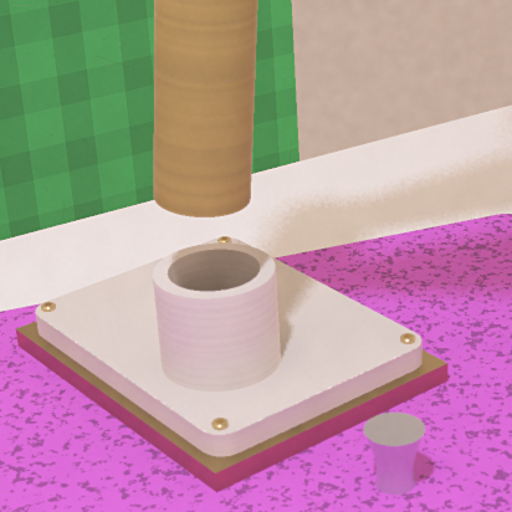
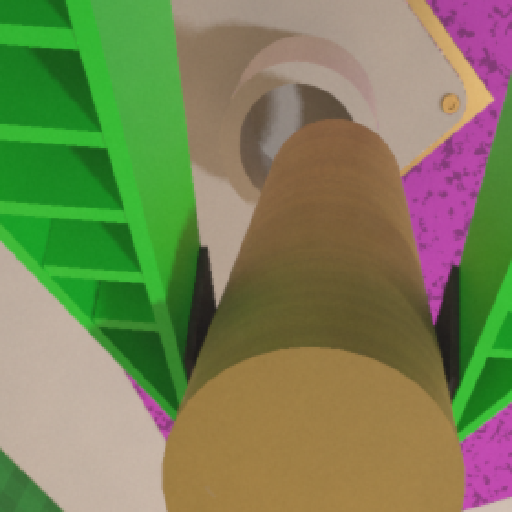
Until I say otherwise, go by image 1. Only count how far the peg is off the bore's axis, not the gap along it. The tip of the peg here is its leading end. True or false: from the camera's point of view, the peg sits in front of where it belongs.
True
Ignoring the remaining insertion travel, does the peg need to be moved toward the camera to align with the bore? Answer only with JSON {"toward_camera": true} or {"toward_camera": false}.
{"toward_camera": false}
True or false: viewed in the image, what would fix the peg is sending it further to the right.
True
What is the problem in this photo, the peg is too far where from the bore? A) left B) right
A
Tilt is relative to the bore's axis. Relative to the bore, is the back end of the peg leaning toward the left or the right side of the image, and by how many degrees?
Toward the right side, 5 degrees
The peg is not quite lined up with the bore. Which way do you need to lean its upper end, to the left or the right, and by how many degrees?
To the left, 5°
